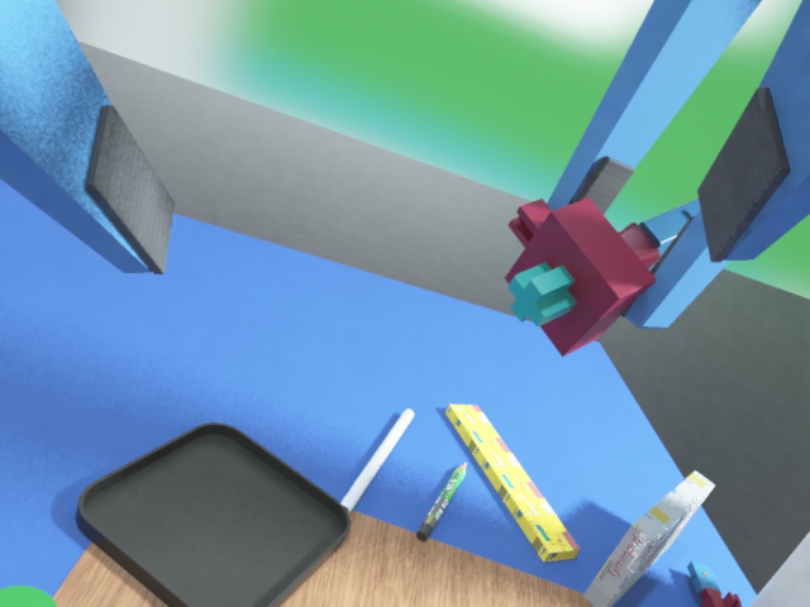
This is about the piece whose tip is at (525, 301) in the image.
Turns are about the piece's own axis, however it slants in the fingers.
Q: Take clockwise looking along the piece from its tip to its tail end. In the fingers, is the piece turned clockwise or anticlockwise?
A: Clockwise
